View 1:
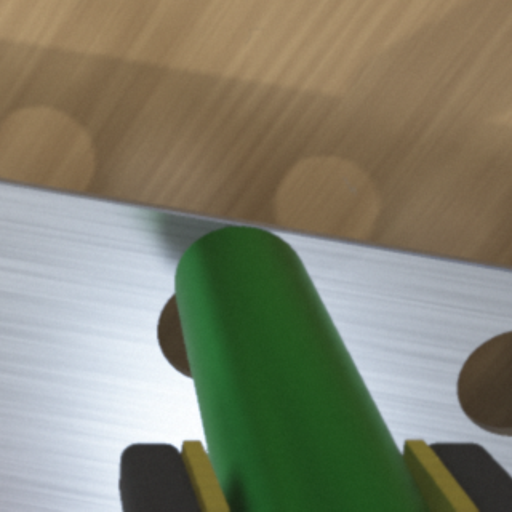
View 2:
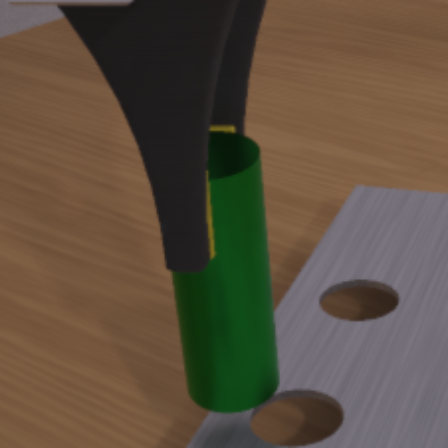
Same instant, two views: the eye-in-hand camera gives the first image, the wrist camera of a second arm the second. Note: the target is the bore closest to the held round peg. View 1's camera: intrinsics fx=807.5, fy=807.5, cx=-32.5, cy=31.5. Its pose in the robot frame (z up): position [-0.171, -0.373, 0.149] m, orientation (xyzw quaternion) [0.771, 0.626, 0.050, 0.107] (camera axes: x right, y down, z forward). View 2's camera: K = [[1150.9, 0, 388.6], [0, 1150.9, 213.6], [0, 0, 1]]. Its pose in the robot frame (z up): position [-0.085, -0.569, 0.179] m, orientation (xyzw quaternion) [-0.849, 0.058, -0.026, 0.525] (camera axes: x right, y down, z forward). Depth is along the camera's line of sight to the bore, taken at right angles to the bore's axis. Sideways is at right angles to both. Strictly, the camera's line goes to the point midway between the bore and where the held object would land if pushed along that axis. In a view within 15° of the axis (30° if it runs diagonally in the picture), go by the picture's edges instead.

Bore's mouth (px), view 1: (218, 330)
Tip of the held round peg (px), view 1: (239, 284)
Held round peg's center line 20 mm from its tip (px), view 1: (267, 362)
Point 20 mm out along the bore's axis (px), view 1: (250, 408)
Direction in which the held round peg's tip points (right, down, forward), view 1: [0.14, -0.23, 0.96]
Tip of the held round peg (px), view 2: (233, 382)
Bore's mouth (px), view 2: (296, 417)
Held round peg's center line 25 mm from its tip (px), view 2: (223, 291)
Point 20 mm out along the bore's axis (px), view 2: (292, 342)
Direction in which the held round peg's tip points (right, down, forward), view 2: [0.02, 0.86, 0.52]
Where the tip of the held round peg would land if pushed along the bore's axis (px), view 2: (236, 413)
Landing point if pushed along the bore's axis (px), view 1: (226, 258)

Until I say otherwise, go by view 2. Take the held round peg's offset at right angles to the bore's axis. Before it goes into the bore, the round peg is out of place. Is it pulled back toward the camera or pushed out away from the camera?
Pushed out

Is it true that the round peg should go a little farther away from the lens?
No

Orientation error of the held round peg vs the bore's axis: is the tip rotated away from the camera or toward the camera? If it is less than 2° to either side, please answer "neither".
Away

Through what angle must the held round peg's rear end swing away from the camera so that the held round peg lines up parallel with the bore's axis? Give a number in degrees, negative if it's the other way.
5

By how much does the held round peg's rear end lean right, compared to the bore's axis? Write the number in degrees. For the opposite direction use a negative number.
-1
